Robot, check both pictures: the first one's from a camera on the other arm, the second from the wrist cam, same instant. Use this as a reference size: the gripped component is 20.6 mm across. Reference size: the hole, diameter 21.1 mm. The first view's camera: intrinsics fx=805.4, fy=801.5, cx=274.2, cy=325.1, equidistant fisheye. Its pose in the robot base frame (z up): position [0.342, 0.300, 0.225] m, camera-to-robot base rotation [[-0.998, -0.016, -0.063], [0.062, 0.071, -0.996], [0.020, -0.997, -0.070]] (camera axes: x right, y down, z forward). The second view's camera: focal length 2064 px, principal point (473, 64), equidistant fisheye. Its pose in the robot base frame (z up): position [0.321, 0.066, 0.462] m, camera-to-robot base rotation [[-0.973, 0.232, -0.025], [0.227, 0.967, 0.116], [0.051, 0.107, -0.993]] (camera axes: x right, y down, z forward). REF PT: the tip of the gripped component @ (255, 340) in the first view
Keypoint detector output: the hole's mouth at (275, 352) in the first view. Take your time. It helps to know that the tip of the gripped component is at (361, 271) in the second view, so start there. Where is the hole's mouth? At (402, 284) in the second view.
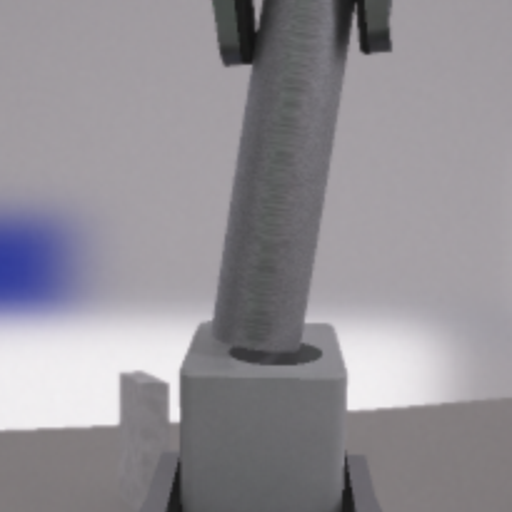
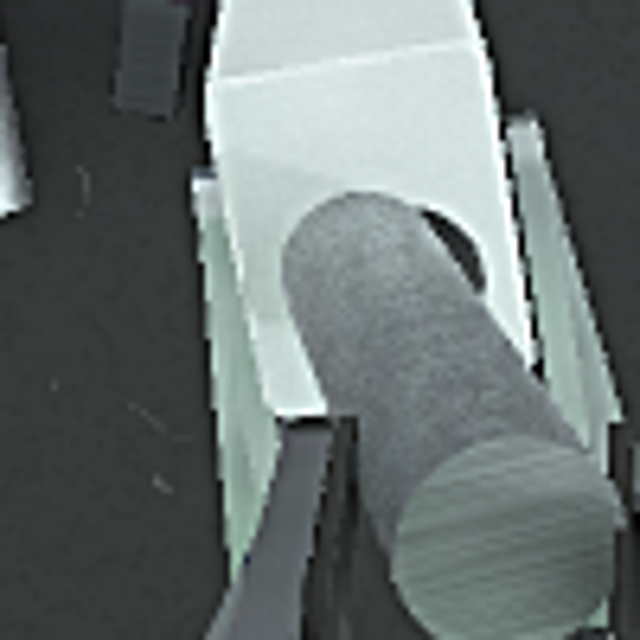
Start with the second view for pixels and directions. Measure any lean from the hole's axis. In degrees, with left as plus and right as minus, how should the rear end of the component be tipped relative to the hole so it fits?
+8°

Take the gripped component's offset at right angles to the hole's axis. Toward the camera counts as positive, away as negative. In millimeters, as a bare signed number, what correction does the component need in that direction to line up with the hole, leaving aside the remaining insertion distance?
-3

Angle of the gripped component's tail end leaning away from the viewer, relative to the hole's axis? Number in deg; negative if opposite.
-5

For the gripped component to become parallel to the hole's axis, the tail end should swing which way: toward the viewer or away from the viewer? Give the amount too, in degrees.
5 deg away
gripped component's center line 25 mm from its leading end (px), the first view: (272, 232)
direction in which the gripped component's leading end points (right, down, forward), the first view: [-0.15, 0.97, 0.17]
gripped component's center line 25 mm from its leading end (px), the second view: (394, 331)
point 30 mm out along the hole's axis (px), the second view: (413, 382)
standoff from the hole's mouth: 2 mm
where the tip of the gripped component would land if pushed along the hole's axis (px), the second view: (361, 266)
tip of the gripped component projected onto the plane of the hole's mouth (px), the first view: (255, 348)

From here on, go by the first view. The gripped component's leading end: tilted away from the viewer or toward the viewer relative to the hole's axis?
toward

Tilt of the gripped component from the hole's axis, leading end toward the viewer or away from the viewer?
toward
